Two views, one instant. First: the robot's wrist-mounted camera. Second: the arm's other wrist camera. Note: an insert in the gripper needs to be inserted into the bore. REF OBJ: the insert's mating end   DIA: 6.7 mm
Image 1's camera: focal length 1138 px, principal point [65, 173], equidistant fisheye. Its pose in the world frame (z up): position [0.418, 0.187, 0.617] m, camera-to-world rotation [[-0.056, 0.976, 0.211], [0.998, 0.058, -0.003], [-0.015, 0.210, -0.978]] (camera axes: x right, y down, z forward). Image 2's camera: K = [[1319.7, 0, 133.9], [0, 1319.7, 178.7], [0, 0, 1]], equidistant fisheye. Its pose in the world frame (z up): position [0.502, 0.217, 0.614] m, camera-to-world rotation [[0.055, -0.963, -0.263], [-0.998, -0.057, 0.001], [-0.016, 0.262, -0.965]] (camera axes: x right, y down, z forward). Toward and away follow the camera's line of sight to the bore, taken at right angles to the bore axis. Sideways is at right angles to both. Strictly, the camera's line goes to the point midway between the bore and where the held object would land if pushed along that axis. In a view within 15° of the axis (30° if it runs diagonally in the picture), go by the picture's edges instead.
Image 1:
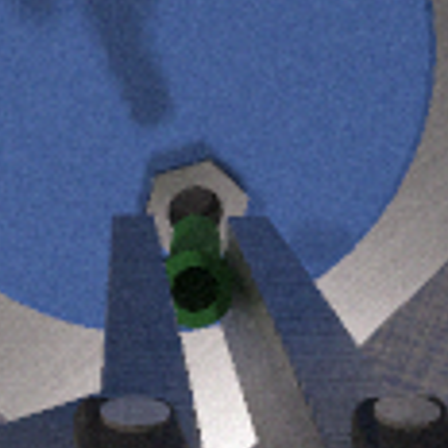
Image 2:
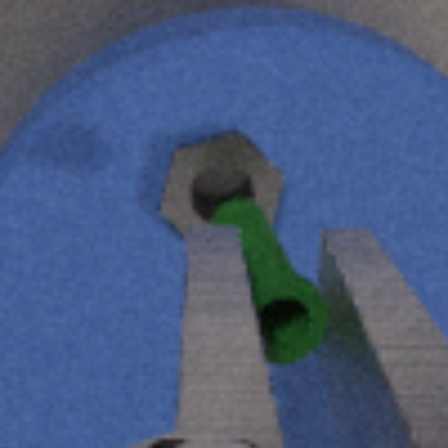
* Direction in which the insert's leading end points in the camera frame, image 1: [0.12, -0.16, 0.98]
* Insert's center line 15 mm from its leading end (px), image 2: [261, 275]
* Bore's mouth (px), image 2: [222, 194]
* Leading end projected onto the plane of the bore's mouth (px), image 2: [232, 193]
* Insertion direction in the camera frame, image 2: [0.02, -0.26, 0.96]
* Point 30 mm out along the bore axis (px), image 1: [219, 273]
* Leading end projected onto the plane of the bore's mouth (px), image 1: [187, 213]
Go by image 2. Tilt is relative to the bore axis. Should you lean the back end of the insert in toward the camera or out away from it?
toward
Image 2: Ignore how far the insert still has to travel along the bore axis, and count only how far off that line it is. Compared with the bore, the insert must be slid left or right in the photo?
Left
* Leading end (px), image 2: [238, 226]
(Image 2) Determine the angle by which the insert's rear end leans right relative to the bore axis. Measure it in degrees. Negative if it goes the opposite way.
5
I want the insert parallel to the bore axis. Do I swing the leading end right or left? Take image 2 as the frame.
Right
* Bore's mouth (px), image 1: [195, 213]
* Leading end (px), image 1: [196, 238]
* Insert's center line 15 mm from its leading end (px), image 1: [195, 264]
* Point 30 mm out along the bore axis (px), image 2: [236, 273]
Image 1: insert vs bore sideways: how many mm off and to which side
1 mm, left
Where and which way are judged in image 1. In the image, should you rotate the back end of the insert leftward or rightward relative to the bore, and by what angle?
Rightward, 4°
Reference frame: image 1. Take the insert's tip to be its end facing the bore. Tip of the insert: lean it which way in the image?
Left
